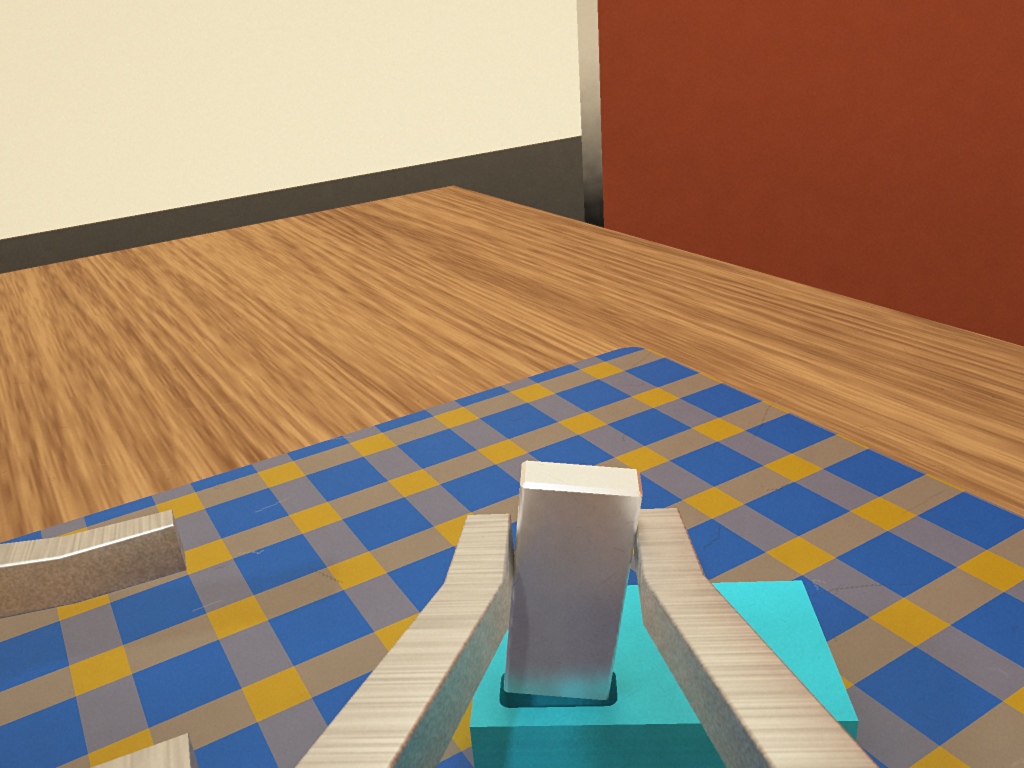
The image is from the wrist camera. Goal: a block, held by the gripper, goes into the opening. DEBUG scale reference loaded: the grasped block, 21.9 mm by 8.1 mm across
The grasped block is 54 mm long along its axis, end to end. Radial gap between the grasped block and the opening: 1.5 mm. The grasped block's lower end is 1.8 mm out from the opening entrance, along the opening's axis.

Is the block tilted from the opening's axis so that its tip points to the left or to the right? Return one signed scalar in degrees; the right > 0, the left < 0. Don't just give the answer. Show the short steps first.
Tip at x=555, y=683
50 mm back along its center line: x=579, y=493
If it were straight, that would be at x=542, y=478
The difference has a component of 35.3 px to the right
At about 5.38 px/mm, that's 35.3 / 5.38 = 6.6 mm
Its top leans asin(6.6 / 50) = 8° that way, so its tip points to the left
Answer: -8

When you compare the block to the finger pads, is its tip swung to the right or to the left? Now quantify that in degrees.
8° left

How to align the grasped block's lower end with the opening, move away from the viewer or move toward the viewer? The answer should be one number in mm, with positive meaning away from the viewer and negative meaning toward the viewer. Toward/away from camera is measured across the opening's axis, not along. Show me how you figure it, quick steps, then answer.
Tip at x=555, y=683, opening at x=558, y=687
Gap along the axis ≈ 1.8 mm
Pushed straight in, it lands at x=556, y=689
Its miss has a component of 2.2 px toward the viewer
Scale that way ≈ 3.41 px/mm
Offset = 2.2 / 3.41 = 0.6 mm
Answer: 0.6

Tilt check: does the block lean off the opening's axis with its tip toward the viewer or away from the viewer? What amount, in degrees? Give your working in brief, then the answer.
If it were straight, the block would be seen about 47° from end-on
It's seen about 42° from end-on
Its top leans 47 - 42 = 5° toward the viewer, so its tip points away from the viewer
Answer: 5° away

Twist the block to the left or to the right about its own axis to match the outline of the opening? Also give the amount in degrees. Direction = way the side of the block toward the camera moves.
0°

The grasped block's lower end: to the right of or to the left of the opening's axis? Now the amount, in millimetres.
0.4 mm left
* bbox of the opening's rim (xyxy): [498, 668, 618, 708]
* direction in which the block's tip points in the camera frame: [-0.06, 0.86, 0.50]
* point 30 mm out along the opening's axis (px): x=550, y=571
